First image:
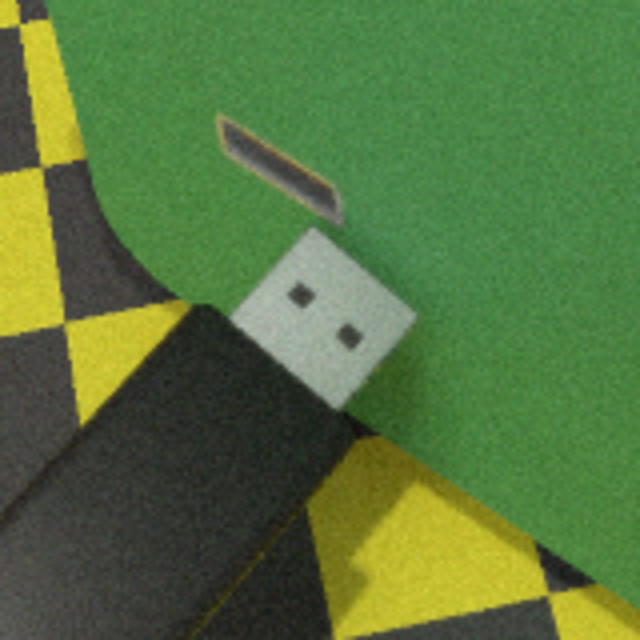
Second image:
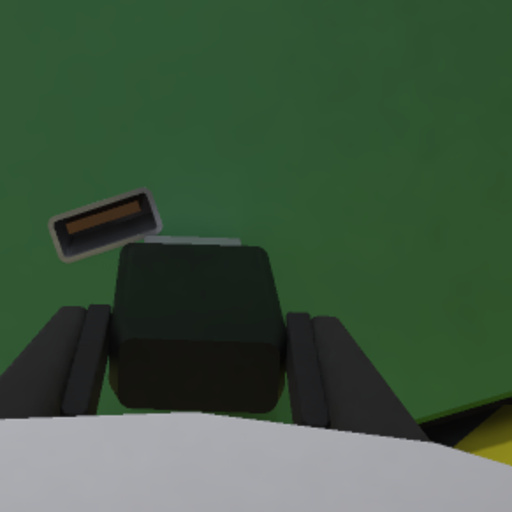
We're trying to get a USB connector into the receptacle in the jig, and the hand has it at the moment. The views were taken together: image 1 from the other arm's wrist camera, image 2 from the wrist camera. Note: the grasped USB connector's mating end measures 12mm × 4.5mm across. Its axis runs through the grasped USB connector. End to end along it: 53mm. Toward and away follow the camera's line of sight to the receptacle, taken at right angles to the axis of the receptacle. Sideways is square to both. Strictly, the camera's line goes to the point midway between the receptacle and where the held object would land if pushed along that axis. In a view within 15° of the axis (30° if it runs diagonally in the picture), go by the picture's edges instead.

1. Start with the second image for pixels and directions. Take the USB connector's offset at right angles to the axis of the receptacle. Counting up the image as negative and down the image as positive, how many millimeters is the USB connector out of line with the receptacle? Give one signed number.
+3 mm
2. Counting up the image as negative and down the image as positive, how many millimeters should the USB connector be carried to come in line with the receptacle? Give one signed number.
-3 mm
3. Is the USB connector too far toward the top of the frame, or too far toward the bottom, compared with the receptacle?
Too far toward the bottom
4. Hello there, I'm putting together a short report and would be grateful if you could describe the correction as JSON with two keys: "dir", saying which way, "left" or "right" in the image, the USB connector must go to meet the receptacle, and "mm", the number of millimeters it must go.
{"dir": "left", "mm": 11}
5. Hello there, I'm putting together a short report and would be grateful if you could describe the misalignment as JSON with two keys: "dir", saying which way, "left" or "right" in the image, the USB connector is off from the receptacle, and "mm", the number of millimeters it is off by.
{"dir": "right", "mm": 11}
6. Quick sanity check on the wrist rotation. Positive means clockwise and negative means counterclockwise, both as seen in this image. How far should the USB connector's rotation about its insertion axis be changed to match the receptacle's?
-20°
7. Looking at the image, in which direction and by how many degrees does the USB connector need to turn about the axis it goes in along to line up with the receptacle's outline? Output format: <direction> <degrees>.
counterclockwise 20
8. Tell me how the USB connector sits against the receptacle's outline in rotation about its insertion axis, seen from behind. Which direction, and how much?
Clockwise, 20 degrees
